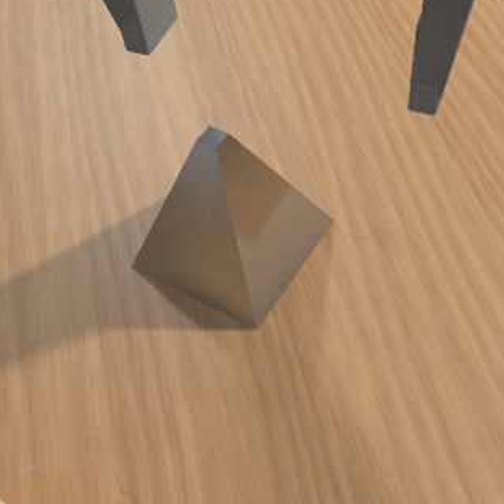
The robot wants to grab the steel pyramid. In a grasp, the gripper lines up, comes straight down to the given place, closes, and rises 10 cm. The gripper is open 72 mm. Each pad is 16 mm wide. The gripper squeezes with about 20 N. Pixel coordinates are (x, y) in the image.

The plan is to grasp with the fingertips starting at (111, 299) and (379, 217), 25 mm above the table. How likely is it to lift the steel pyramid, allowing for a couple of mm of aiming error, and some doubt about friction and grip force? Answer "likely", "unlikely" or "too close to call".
unlikely
